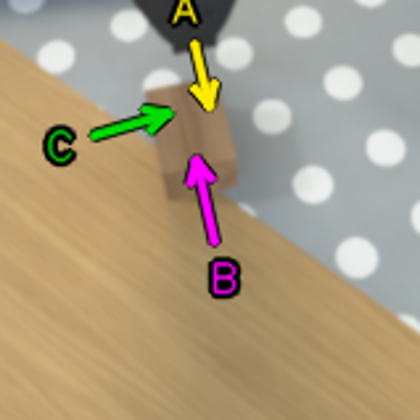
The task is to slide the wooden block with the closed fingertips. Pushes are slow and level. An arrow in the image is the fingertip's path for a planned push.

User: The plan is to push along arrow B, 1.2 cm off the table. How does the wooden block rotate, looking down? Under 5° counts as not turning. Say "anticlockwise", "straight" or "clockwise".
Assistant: straight
